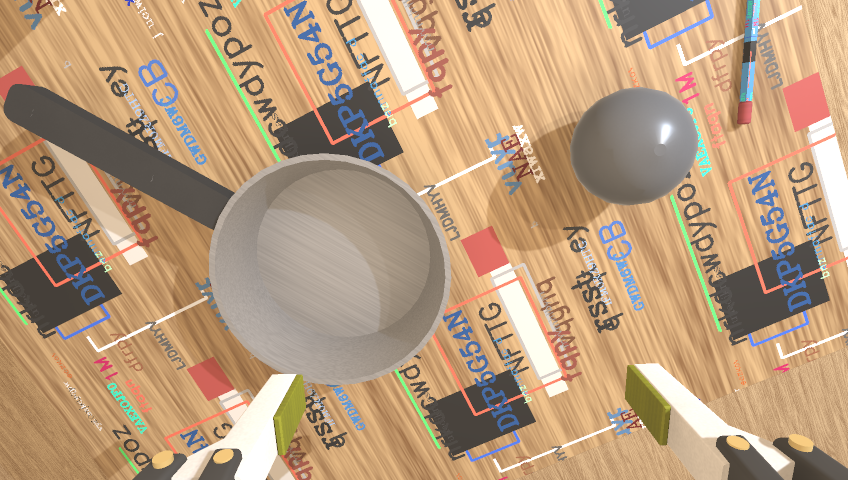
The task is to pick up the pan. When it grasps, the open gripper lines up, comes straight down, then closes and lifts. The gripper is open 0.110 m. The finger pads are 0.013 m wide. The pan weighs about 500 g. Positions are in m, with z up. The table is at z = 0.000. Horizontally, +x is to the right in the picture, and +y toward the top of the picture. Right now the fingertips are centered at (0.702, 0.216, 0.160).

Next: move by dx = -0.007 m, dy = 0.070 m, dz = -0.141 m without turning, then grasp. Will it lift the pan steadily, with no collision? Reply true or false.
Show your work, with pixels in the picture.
Open fingertips: (347, 161) and (524, 154)
Their height above the table: 0.018 m
Way in: a finger hits the pan at (336, 155).
Answer: false
